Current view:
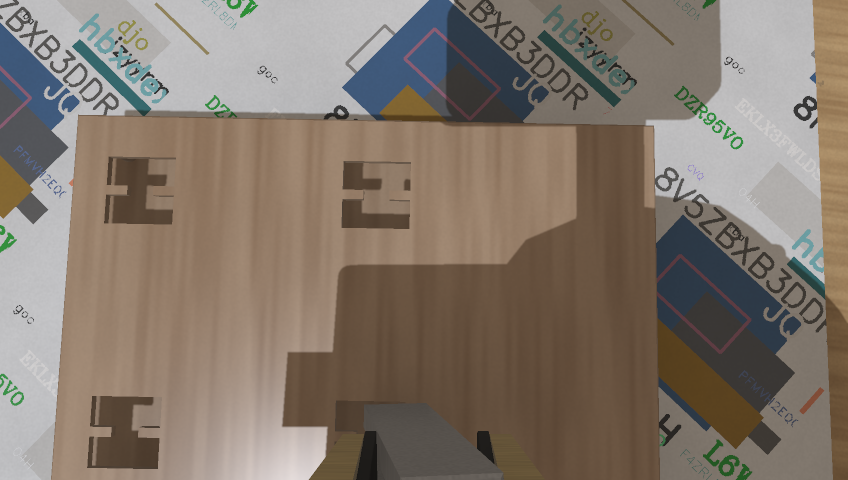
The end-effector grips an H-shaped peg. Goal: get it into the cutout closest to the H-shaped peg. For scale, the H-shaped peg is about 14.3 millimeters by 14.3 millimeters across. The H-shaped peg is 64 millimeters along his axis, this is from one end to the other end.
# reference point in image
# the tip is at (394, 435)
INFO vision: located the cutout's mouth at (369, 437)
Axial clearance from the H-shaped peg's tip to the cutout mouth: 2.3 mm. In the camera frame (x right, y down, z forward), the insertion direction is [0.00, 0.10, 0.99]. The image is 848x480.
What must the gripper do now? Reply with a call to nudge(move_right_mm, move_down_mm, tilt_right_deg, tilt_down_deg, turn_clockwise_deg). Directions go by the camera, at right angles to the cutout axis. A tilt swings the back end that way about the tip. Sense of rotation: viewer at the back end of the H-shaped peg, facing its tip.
nudge(-5.9, 0.8, -10, 0, 1)
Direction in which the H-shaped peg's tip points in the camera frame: [-0.17, 0.09, 0.98]
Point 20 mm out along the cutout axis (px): (361, 456)
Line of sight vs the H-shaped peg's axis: 13 degrees
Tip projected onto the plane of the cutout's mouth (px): (395, 433)
